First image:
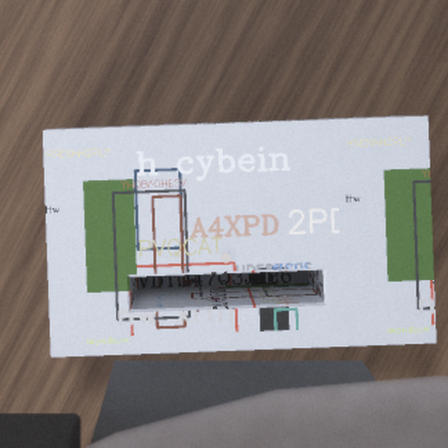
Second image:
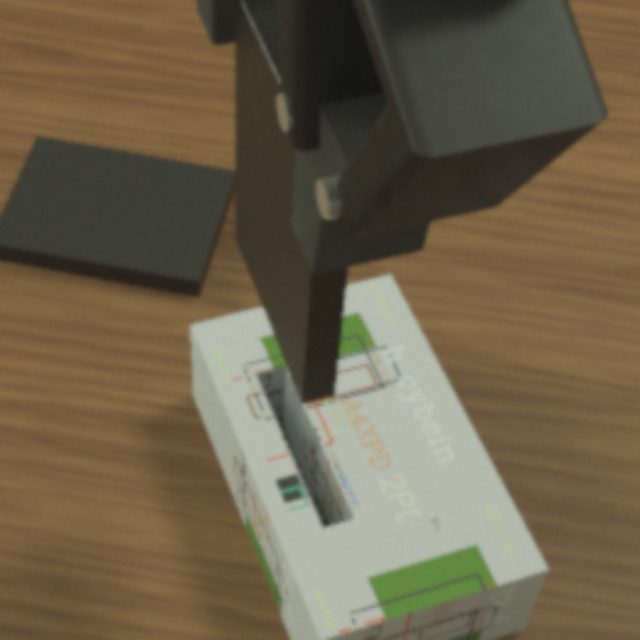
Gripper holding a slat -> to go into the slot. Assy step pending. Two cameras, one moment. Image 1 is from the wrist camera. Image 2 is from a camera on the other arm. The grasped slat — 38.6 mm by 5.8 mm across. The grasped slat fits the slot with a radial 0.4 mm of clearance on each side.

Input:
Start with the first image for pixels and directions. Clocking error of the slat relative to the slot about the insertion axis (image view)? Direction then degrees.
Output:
CW 2 deg
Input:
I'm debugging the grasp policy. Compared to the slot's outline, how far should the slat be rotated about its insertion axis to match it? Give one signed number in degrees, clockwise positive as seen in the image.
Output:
-2°
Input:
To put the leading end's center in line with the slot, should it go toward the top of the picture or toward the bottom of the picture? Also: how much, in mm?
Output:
Up, 5.6 mm
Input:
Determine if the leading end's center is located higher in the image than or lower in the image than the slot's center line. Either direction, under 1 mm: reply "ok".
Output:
Lower
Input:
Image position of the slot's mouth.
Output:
(227, 290)
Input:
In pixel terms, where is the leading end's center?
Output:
(238, 378)
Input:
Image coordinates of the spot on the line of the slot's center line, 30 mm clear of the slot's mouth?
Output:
(236, 326)
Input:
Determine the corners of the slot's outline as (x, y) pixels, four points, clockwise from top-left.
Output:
(129, 277), (323, 270), (324, 302), (130, 310)
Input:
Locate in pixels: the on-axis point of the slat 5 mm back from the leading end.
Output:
(240, 389)
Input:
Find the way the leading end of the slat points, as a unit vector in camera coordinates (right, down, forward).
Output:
[0.00, 0.00, 1.00]
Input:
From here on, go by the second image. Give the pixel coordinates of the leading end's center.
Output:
(283, 315)
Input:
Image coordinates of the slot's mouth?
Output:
(303, 442)
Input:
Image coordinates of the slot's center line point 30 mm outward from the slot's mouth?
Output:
(311, 347)
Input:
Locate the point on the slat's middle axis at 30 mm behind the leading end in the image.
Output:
(289, 188)
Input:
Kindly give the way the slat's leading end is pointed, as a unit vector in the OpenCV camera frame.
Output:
[-0.03, 0.55, 0.83]
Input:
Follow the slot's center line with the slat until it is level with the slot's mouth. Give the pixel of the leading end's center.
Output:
(276, 448)
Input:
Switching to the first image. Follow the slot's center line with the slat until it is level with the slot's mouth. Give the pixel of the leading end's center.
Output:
(225, 317)
